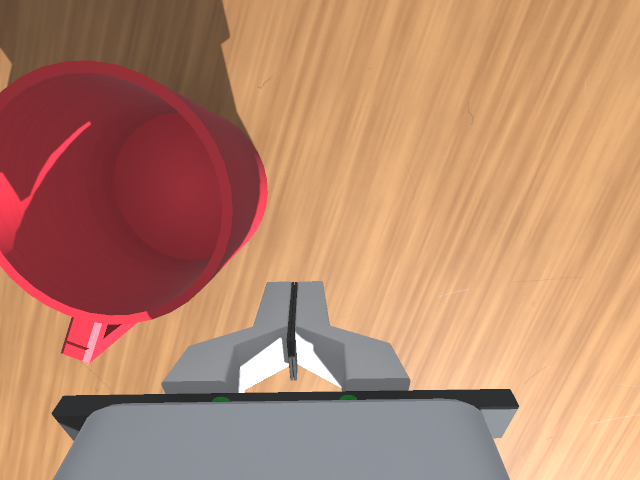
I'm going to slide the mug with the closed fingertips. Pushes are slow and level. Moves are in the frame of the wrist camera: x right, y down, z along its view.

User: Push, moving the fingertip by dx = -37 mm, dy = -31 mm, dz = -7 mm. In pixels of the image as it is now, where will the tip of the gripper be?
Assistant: (199, 224)

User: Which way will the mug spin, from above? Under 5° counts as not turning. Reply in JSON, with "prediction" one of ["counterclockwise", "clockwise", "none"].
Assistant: {"prediction": "counterclockwise"}

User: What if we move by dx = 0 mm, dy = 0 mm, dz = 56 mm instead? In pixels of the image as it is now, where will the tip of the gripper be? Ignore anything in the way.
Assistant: (302, 284)

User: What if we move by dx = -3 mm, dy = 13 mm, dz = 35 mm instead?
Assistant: (295, 313)
